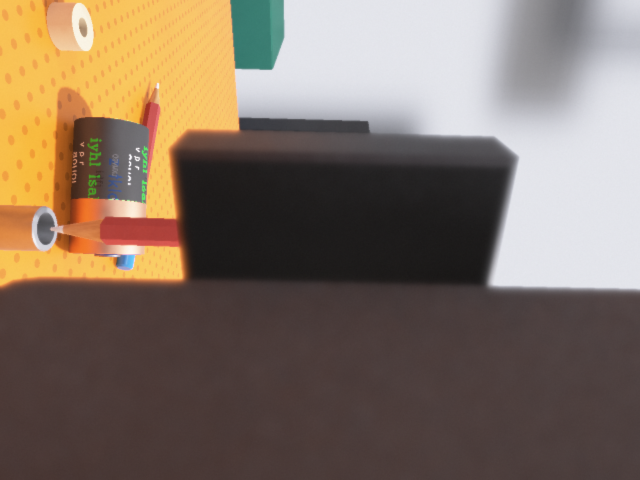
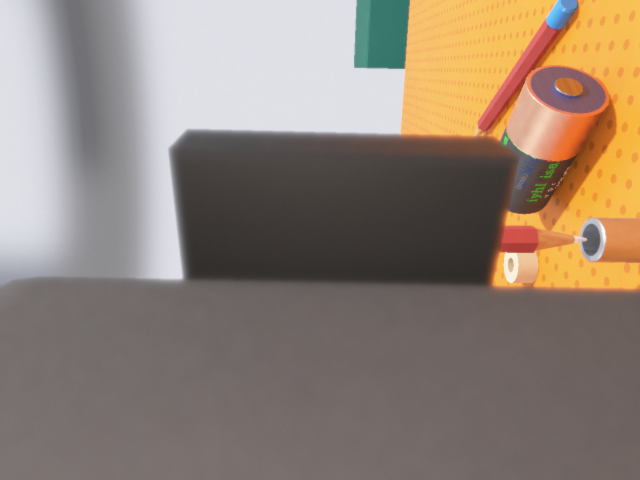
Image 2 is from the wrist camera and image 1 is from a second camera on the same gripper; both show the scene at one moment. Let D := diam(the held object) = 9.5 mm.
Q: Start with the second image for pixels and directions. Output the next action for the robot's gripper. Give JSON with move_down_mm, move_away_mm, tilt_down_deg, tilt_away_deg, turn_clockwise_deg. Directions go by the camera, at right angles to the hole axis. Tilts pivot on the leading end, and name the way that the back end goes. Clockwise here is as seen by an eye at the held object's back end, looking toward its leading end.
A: {"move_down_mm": 0.0, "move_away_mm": 0.0, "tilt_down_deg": 0, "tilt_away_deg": 0, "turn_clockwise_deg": 0}
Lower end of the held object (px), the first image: x=51, y=229
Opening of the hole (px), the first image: x=46, y=228
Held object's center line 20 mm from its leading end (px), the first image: x=110, y=230
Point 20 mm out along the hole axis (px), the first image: x=105, y=230
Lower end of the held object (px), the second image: x=586, y=239
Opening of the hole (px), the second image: x=590, y=239
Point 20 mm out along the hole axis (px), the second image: x=532, y=238
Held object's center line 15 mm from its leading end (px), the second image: x=542, y=239
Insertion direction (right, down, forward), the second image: [1.00, 0.01, 0.02]
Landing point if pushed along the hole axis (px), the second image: x=590, y=239
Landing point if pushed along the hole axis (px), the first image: x=46, y=228
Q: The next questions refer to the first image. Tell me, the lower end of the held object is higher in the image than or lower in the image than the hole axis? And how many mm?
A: 0 mm
